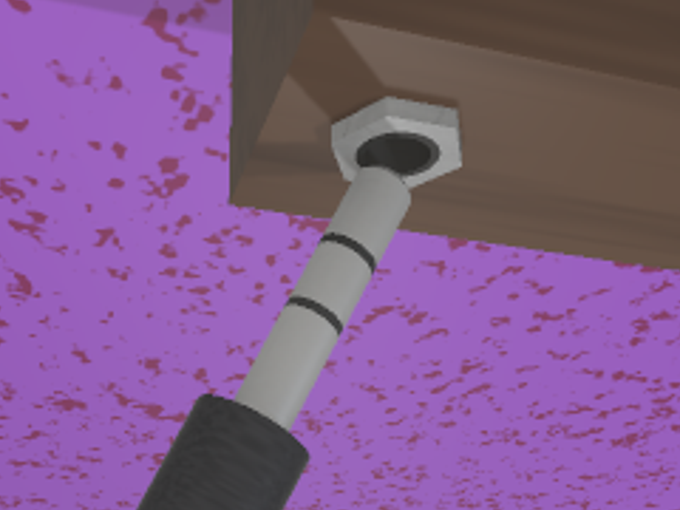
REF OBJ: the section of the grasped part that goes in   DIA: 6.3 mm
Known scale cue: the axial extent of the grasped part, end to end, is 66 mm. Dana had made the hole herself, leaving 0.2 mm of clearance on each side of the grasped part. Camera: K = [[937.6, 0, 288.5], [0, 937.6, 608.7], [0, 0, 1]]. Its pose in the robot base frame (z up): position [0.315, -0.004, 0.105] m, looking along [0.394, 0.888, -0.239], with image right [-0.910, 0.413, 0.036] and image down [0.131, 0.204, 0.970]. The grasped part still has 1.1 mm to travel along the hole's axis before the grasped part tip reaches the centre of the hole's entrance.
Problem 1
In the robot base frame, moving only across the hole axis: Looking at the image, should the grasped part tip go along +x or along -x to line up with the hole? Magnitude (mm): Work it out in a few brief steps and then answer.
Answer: Move right ≈ 1.0 mm, along [-0.94, 0.32, 0.07]
Move to the far side ≈ -2.8 mm, along [0.30, 0.94, -0.18]
x: 1.0 × -0.94 + -2.8 × 0.3 = -1.8 mm
Answer: 1.8 mm -x
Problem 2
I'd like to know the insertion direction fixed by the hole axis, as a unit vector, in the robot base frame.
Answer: [-0.12, -0.15, -0.98]
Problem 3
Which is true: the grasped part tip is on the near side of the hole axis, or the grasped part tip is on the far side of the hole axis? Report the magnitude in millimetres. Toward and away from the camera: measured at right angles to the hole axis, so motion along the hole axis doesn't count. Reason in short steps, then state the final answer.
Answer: Leading end at (387, 181), hole at (397, 155)
Gap along the axis ≈ 1.1 mm
Pushed straight in, it lands at (387, 170)
Its miss has a component of 14.7 px to the far side
Scale that way ≈ 5.16 px/mm
Offset = 14.7 / 5.16 = 2.8 mm
Answer: 2.8 mm to the far side
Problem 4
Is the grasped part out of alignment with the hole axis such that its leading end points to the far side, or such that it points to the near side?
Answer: far side
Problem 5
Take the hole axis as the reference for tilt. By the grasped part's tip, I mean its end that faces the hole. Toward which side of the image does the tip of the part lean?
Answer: Right
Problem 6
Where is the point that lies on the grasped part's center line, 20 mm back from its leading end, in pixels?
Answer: (299, 345)
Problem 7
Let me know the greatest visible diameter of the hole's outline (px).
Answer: 67
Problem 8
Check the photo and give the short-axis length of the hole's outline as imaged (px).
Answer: 36
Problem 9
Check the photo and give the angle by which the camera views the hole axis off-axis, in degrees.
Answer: 61
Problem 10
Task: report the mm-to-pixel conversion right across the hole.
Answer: 10.0
